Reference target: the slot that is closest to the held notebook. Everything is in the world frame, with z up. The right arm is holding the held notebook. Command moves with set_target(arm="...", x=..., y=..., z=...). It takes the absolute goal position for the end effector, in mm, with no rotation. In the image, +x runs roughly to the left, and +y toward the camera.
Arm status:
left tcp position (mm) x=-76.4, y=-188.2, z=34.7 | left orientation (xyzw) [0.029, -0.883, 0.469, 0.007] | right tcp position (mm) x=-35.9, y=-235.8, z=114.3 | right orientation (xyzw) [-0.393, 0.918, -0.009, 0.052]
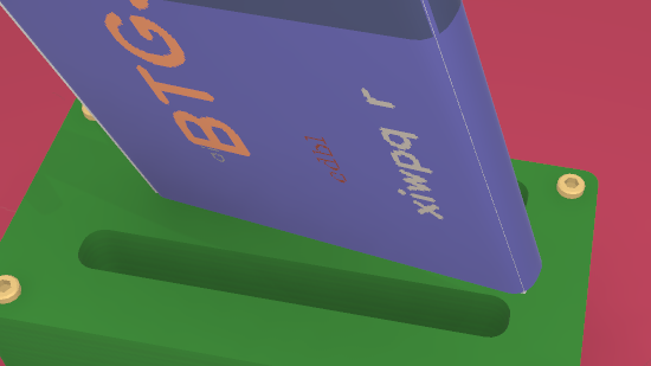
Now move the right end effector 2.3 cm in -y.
set_target(arm="right", x=-35.9, y=-258.8, z=114.3)

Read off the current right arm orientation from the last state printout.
[-0.393, 0.918, -0.009, 0.052]

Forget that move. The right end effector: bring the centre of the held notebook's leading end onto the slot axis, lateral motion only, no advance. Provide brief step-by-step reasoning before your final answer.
Now at x=-35.9, y=-235.8, z=114.3
Move by x=7.3, y=5.3, z=0.0
x: -35.9 + 7.3 = -28.6
y: -235.8 + 5.3 = -230.5
z: 114.3 + 0.0 = 114.3
Answer: set_target(arm="right", x=-28.6, y=-230.5, z=114.3)
